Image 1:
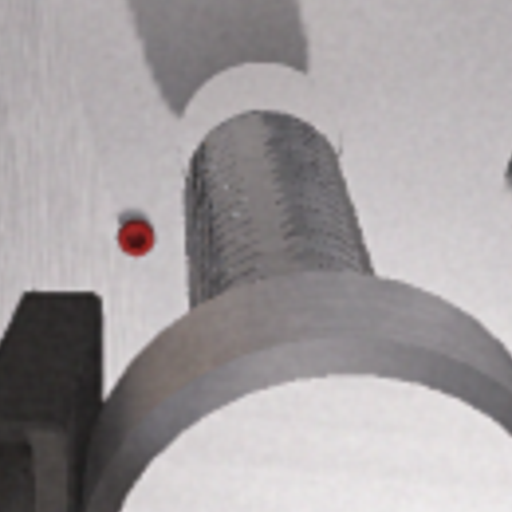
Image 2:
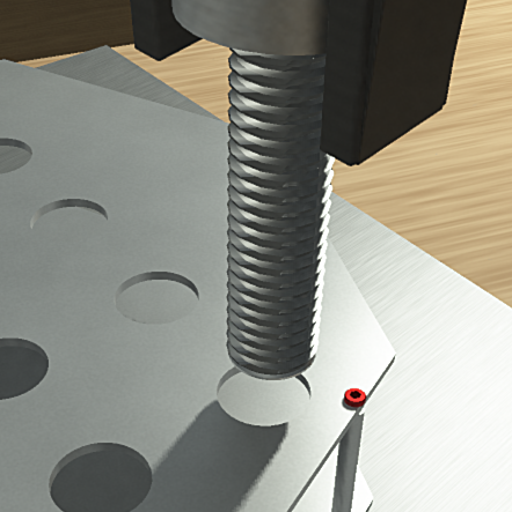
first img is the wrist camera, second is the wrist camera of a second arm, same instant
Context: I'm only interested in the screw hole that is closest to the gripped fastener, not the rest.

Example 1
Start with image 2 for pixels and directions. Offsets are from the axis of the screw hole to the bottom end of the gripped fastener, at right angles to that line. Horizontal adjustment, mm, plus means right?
-1 mm

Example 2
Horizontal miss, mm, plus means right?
1 mm

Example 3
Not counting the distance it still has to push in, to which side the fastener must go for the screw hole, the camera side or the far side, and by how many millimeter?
To the camera side, 1 mm.

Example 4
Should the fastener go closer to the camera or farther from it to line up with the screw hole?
Closer

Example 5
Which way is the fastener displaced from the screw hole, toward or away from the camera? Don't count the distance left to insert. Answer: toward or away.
away
